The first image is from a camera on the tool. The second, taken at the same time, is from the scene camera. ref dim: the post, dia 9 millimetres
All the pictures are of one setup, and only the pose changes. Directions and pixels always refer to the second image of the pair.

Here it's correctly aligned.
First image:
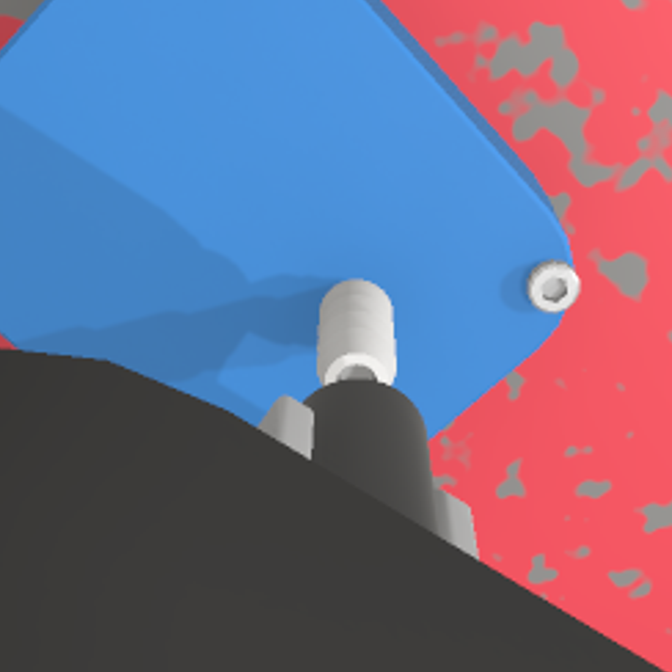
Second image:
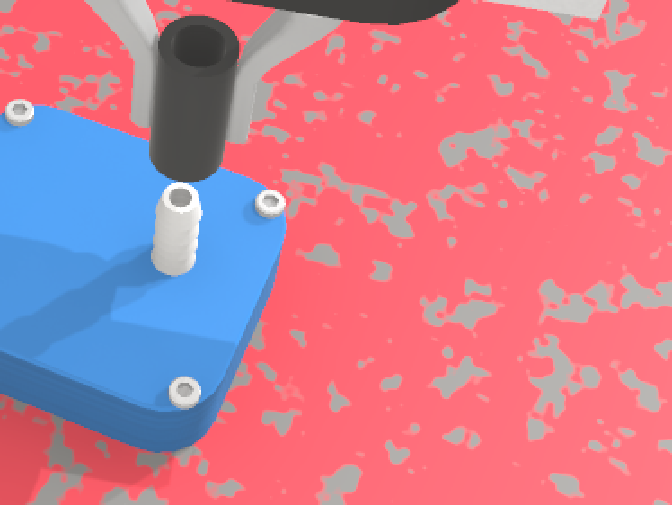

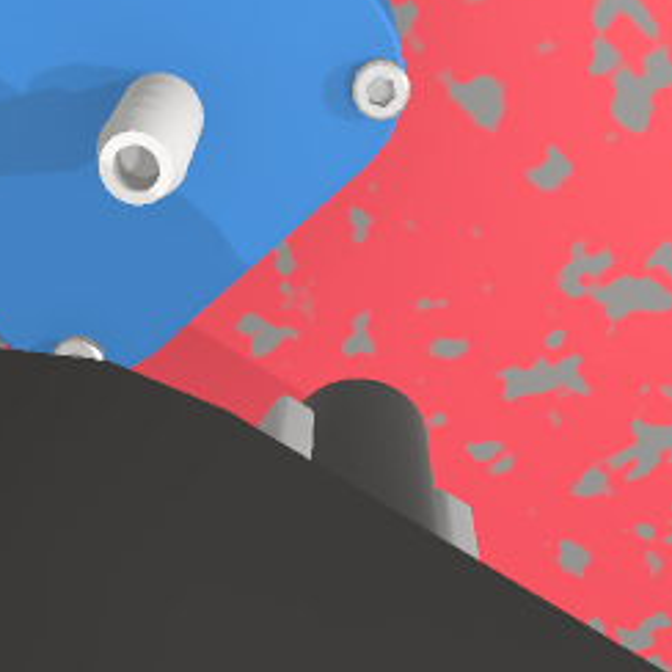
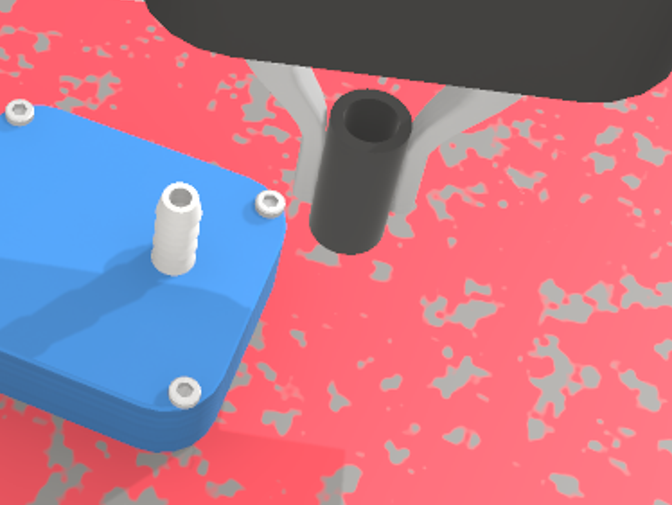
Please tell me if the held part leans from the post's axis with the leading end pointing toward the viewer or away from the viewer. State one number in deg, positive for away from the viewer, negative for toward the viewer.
-1
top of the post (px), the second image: (180, 197)

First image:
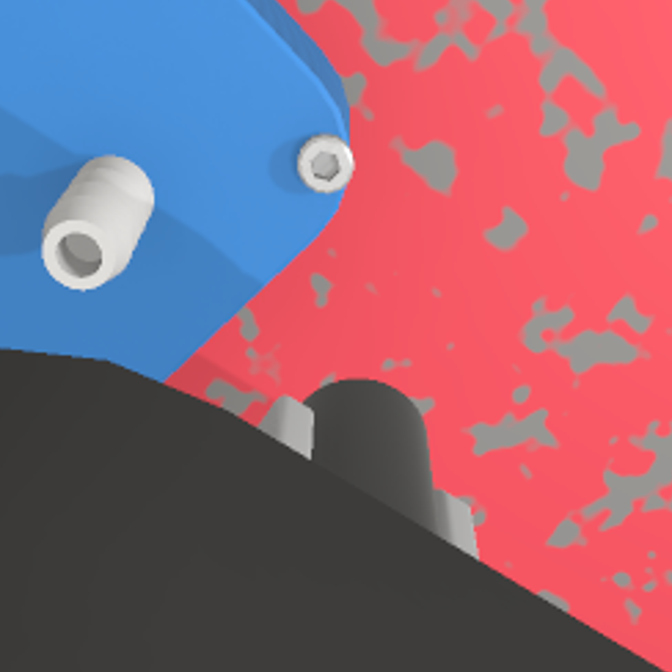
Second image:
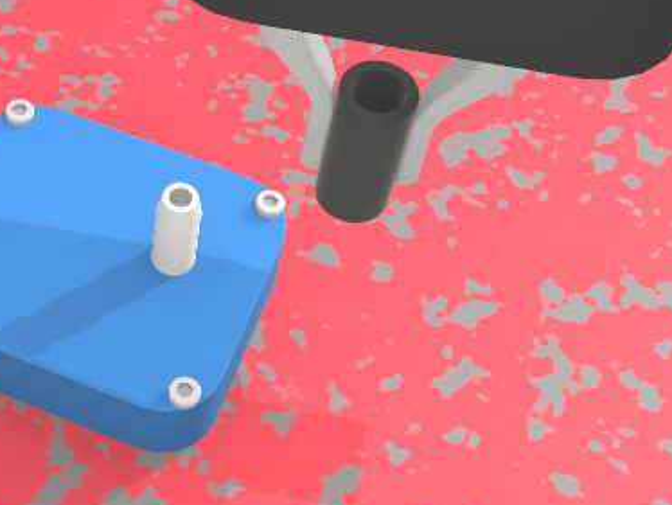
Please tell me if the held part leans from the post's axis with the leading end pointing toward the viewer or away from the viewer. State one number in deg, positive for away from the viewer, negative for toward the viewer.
0
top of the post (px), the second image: (180, 197)

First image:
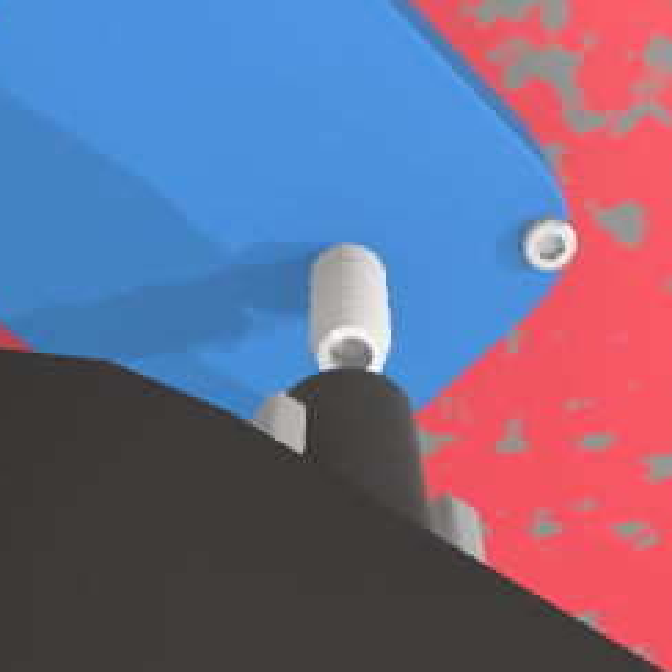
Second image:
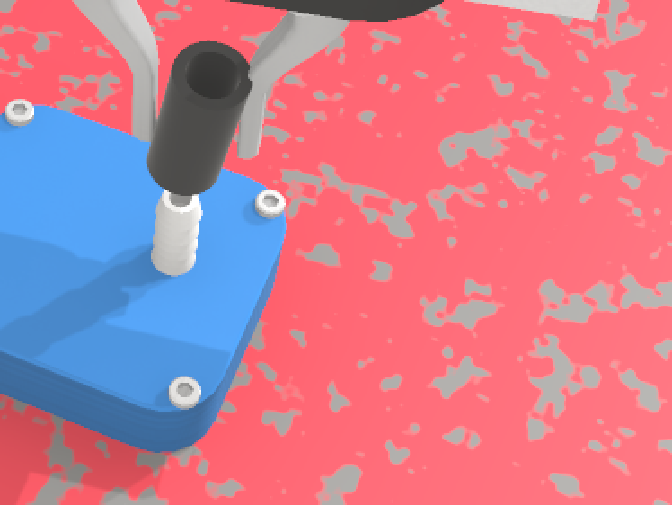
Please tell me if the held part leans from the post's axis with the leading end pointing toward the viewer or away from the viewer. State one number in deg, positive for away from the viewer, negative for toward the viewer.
6
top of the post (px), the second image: (180, 197)

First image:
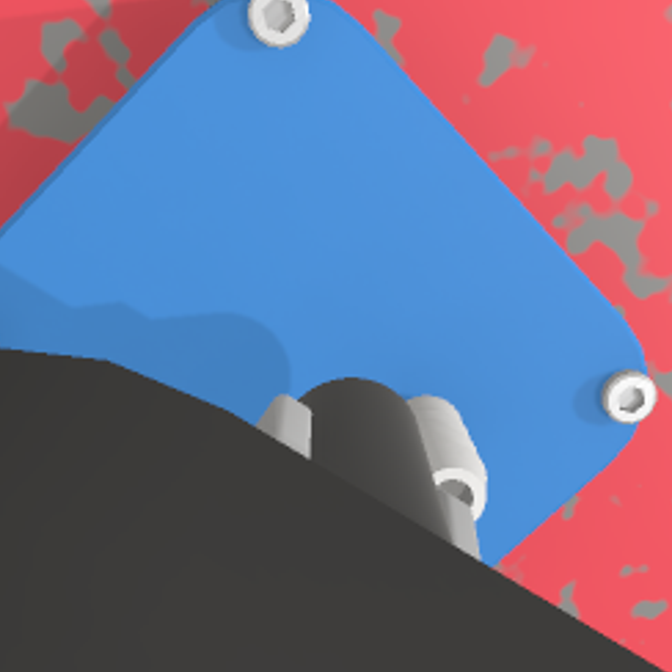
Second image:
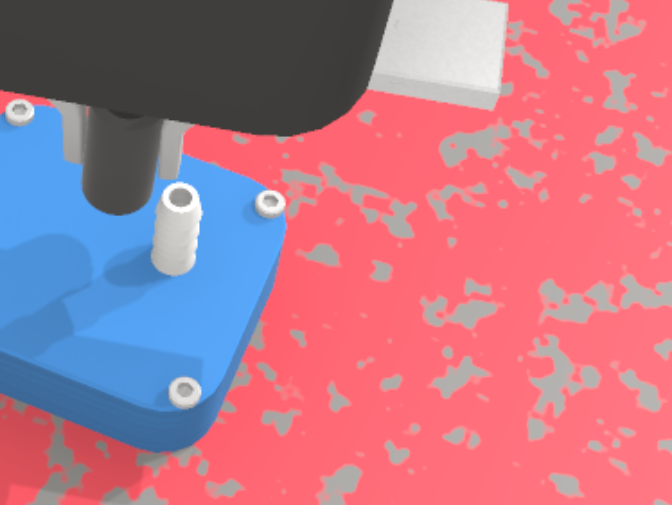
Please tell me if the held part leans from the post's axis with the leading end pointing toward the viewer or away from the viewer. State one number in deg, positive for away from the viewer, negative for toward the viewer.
5
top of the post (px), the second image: (180, 197)

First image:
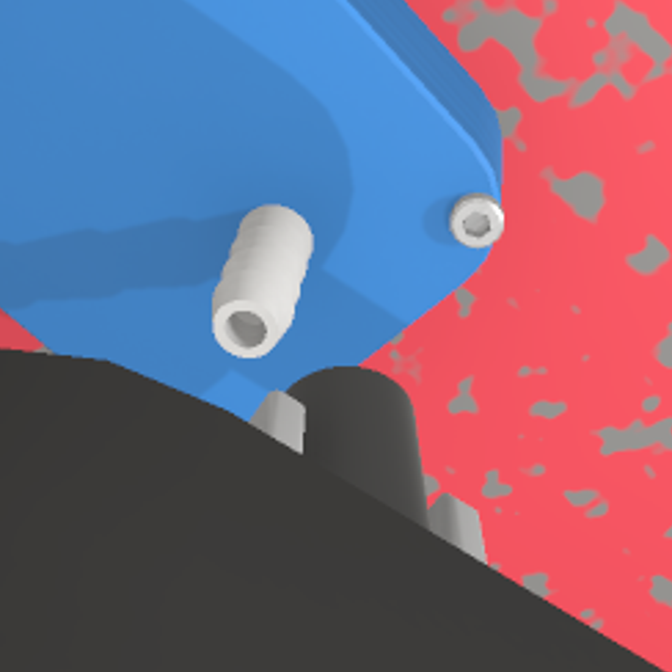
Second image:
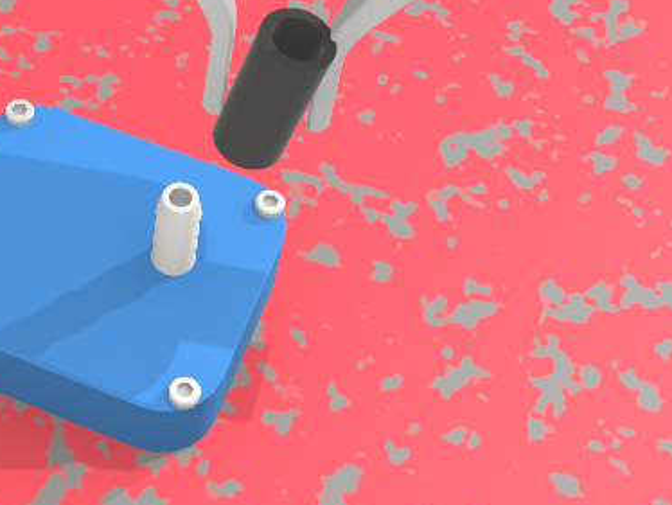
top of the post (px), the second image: (180, 197)
